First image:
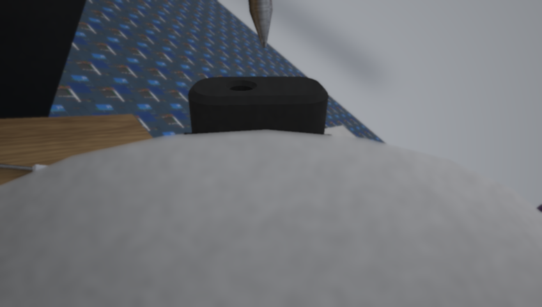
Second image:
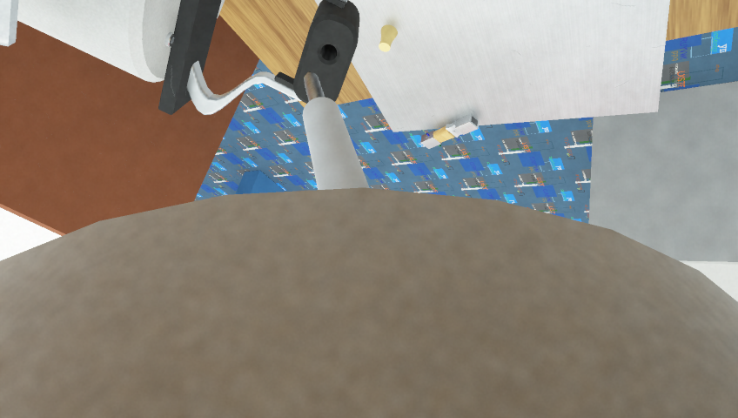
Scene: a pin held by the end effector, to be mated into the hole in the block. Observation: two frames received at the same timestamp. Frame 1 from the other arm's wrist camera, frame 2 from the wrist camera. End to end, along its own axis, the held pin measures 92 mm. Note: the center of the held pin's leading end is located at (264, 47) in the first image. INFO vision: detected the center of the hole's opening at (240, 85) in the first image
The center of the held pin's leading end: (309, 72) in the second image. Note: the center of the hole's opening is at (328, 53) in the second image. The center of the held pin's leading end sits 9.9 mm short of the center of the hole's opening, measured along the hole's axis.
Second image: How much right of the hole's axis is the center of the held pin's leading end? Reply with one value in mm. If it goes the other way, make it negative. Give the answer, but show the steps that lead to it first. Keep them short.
Tip at (309, 72), hole at (328, 53)
Gap along the axis ≈ 9.9 mm
Pushed straight in, it lands at (312, 62)
Its miss has a component of 13.5 px left
Scale that way ≈ 2.92 px/mm
Offset = 13.5 / 2.92 = 4.6 mm
So: -4.6
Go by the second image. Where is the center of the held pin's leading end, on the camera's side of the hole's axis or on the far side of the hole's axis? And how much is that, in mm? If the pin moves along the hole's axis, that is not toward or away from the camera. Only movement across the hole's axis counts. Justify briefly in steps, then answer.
The second image: tip at (309, 72), hole at (328, 53)
The first image: tip at (264, 47), hole at (240, 85)
Let g be the gap along the axis, d the offset away from the second image's camera, and s the offset to the right in the second image
s ≈ -4.6 mm
In the second image it looks 7.6 mm out along the axis: 0.31 g + 0.95 d + 0.04 s = 7.6
In the first image it looks 8.0 mm out along the axis: 0.95 g + 0.02 d + 0.32 s = 8.0
Solving: g = 9.9 mm, d = 5.0 mm
So: 5.0 mm to the far side
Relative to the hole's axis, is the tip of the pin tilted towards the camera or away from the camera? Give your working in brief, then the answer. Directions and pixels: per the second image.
Tip at (309, 72)
50 mm back along its center line: (328, 138)
If it were straight, that would be at (286, 143)
The difference has a component of 15.0 px towards the camera
At about 3.59 px/mm, that's 15.0 / 3.59 = 4.2 mm
Its rear end leans asin(4.2 / 50) = 5° that way, so its tip points away from the camera
So: Away
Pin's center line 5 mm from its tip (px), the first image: (262, 23)
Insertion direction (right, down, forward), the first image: [-0.02, 0.87, 0.50]
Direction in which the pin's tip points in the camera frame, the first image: [0.09, 0.94, 0.34]
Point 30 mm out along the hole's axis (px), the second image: (320, 85)
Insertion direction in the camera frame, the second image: [0.00, -0.59, 0.81]
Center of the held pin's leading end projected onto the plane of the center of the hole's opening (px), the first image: (263, 91)
